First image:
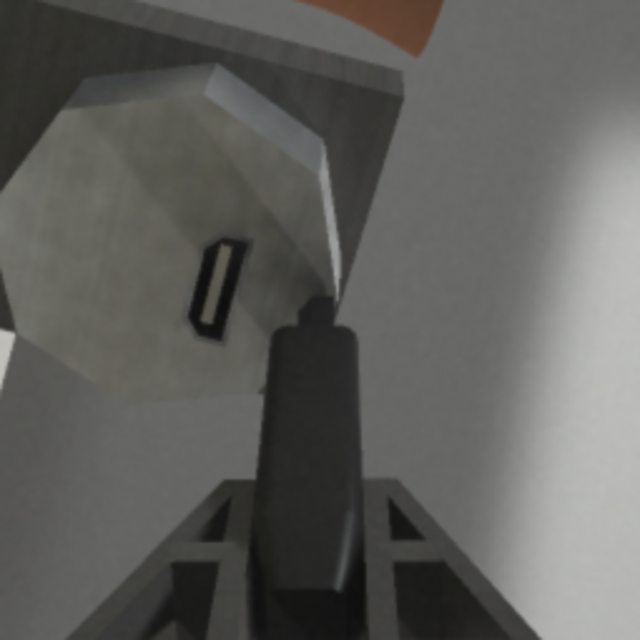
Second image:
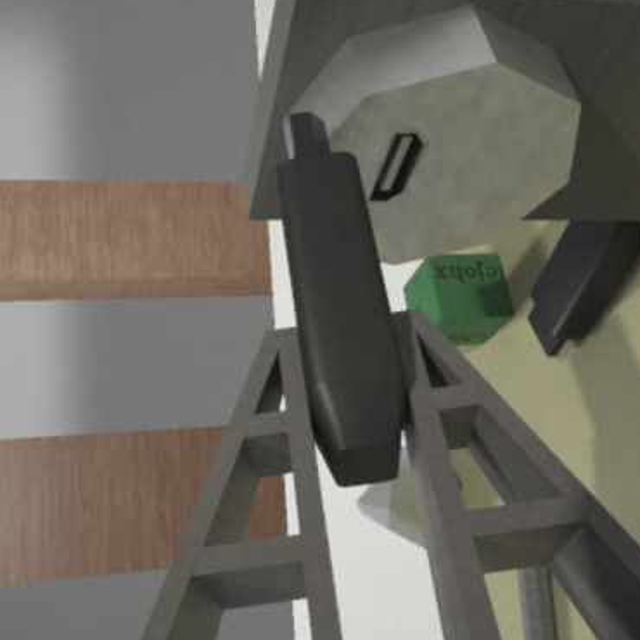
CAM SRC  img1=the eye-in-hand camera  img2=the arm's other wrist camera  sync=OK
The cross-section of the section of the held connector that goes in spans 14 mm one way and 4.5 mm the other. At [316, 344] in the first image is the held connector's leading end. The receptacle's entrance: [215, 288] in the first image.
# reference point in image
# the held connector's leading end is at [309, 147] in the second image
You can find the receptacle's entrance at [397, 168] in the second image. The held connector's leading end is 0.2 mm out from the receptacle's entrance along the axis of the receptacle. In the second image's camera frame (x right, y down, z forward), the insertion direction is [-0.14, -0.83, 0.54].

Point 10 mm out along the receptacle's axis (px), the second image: [413, 222]
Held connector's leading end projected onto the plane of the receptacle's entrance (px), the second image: [309, 146]
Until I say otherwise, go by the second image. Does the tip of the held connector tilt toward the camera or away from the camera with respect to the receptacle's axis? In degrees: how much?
0.6 degrees away
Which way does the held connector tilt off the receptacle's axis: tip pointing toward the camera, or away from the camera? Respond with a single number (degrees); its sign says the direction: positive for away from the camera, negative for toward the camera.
0.6
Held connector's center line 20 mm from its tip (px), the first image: [313, 449]
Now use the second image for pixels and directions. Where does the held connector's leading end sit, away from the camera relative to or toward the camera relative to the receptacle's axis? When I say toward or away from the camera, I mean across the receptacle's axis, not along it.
Toward
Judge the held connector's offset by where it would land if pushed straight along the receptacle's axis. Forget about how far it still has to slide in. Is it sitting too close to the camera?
Yes
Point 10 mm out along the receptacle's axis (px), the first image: [203, 332]
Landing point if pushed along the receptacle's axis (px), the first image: [316, 343]
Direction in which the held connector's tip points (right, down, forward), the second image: [-0.11, -0.83, 0.55]
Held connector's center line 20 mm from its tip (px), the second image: [331, 267]
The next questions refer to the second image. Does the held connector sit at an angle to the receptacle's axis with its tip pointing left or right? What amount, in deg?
1.5 degrees right
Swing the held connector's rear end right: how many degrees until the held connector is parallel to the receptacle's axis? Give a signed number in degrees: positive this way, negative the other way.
1.5
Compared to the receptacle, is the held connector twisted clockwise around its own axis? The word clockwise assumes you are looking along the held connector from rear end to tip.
No
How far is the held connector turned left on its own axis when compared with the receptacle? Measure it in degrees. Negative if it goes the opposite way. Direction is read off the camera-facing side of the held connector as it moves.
15.8
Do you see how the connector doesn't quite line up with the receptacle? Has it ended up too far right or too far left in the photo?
It's ended up too far left.
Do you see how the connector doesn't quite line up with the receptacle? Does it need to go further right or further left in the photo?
It needs to go further right.
